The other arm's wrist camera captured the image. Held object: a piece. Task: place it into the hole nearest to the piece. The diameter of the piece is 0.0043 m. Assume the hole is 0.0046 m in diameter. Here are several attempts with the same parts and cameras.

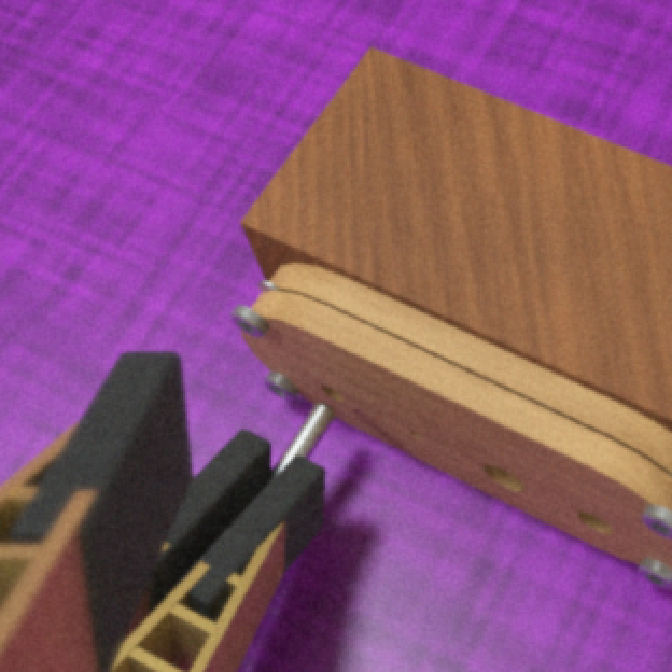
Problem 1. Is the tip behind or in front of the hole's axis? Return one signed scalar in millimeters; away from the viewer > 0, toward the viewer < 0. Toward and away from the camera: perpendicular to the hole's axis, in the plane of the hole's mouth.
-1.1
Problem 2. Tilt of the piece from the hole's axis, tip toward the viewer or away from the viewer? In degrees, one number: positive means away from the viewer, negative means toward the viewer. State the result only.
0
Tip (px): (327, 407)
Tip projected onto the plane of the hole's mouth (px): (336, 394)
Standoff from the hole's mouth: 2.8 mm

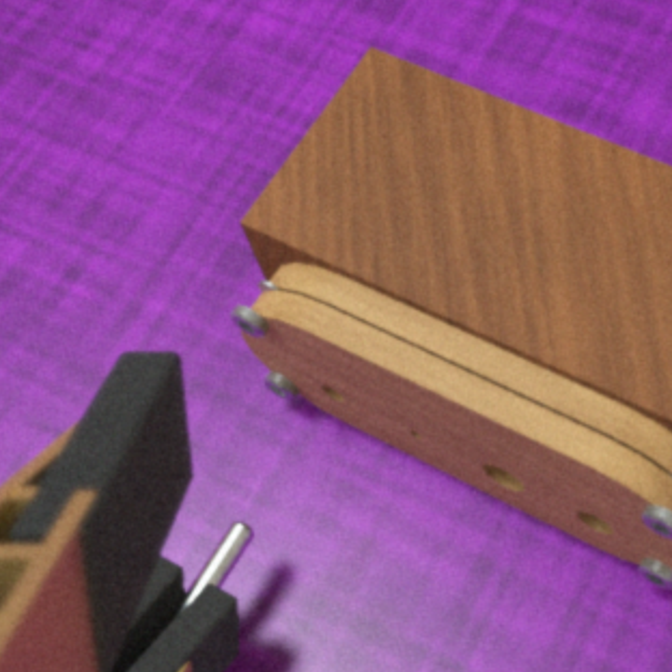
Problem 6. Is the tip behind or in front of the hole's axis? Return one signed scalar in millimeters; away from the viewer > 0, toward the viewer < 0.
0.0
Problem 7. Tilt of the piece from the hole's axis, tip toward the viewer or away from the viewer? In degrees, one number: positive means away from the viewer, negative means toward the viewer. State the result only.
0
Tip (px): (245, 525)
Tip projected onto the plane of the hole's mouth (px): (332, 393)
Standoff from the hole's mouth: 26.6 mm

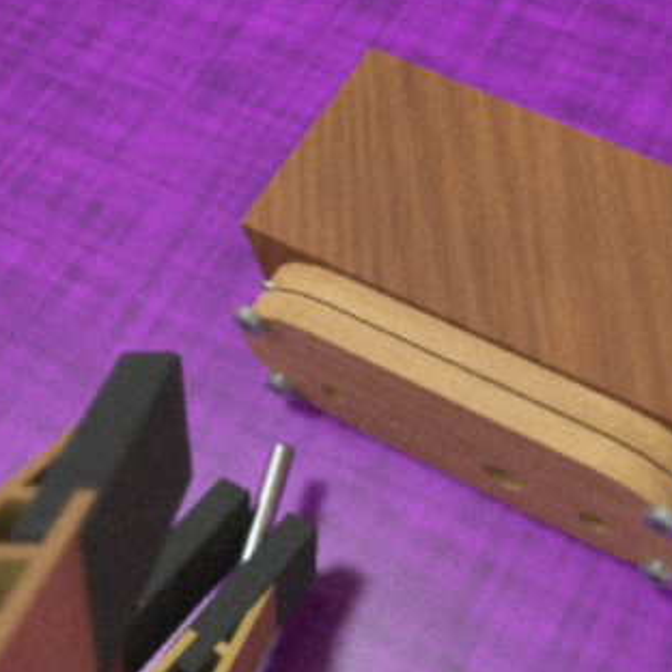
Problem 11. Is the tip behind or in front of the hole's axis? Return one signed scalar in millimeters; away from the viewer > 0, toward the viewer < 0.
3.6
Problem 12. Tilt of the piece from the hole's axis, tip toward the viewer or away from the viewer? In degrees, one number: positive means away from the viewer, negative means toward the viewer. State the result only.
8
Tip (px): (284, 446)
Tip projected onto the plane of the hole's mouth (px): (319, 392)
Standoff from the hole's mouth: 11.4 mm

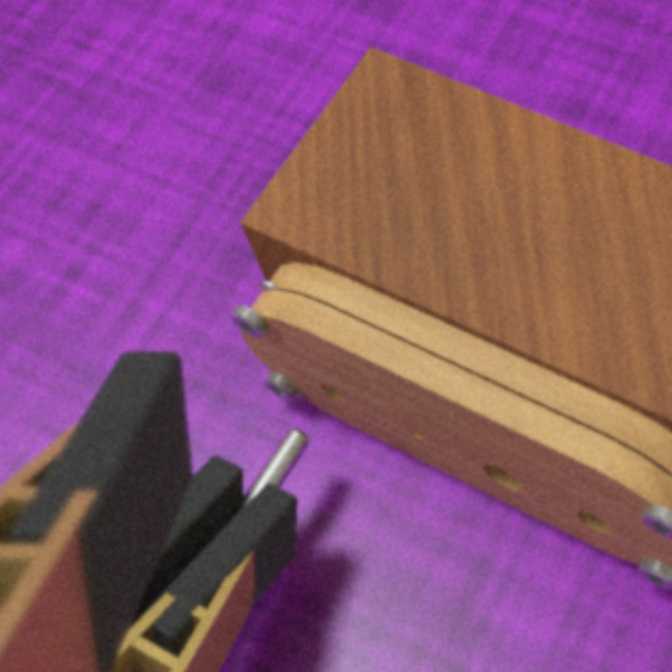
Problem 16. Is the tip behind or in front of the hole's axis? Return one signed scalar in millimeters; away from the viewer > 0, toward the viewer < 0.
-1.3
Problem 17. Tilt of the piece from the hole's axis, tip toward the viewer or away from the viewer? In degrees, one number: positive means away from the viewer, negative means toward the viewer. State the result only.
2
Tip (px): (301, 433)
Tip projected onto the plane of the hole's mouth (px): (330, 389)
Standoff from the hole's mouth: 9.2 mm

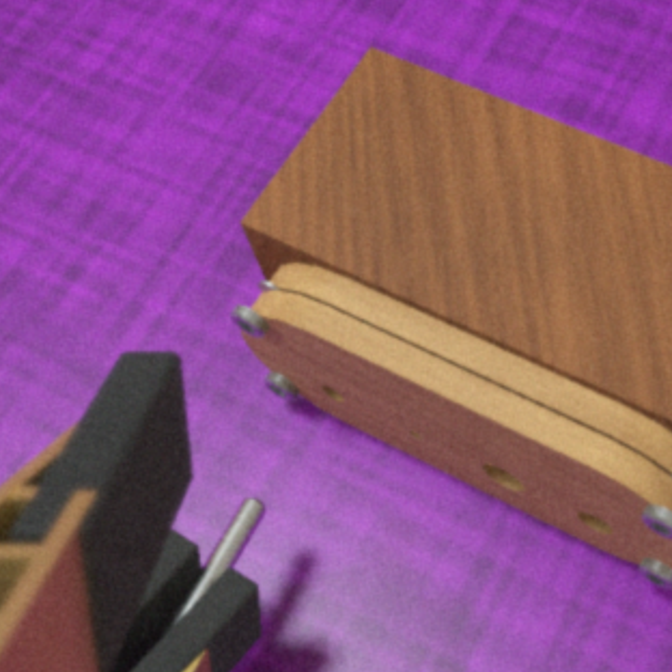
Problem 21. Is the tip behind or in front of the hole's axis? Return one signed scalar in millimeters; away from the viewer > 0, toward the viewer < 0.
-3.5
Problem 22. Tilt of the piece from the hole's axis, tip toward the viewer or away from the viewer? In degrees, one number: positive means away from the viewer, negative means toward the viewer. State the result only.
8
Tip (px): (257, 501)
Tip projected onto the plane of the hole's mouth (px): (332, 387)
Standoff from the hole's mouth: 23.1 mm

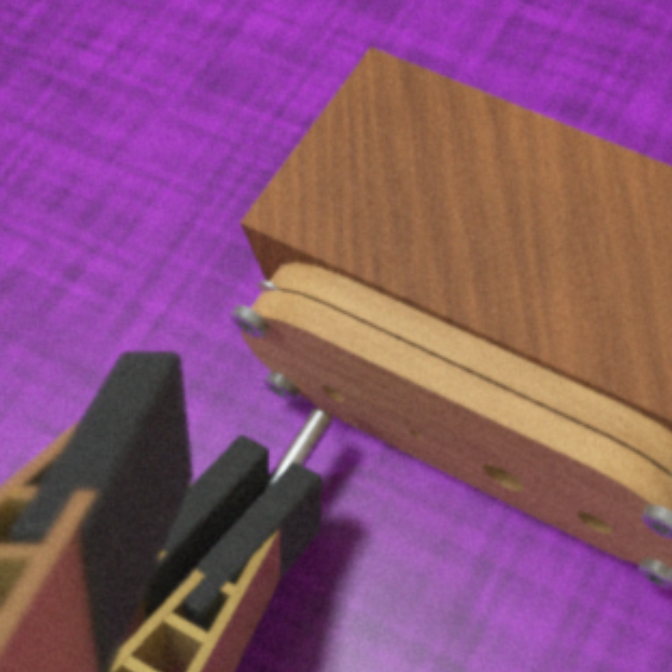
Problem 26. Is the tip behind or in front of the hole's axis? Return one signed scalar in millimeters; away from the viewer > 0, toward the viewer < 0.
2.6
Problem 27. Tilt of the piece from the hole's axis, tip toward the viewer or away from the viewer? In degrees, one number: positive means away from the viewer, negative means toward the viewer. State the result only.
0
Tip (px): (324, 413)
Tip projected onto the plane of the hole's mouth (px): (333, 399)
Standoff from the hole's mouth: 2.9 mm

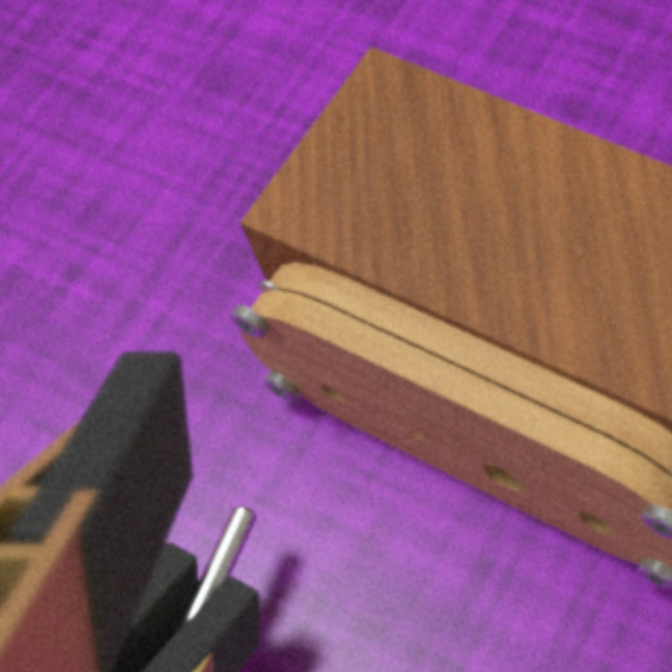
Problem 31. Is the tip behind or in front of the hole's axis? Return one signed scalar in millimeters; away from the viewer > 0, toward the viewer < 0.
-1.1
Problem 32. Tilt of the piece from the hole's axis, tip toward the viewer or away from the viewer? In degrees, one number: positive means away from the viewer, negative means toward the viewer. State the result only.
3
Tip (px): (246, 509)
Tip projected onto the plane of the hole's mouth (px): (326, 387)
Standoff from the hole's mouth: 24.5 mm

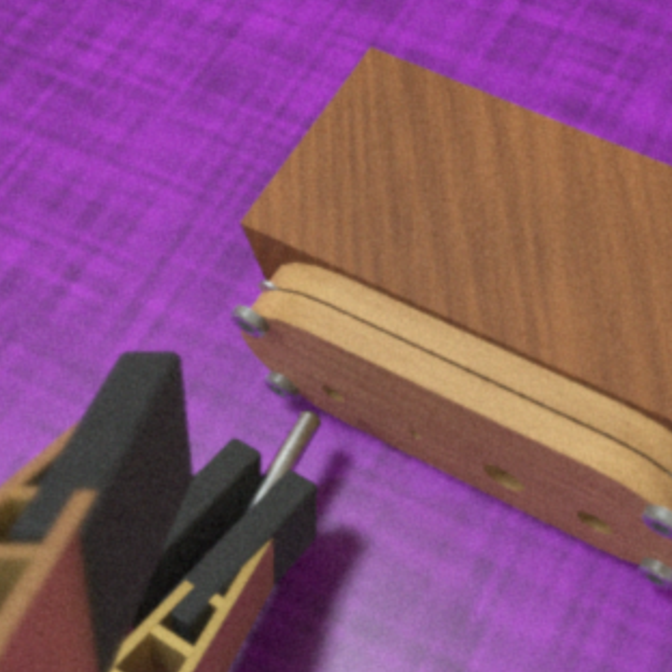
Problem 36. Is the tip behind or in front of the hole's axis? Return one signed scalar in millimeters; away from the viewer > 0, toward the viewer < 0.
2.7
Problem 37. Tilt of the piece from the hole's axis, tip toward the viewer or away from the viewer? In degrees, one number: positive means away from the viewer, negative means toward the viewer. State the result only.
5
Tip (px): (312, 415)
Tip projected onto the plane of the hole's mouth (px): (325, 394)
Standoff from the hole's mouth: 4.4 mm
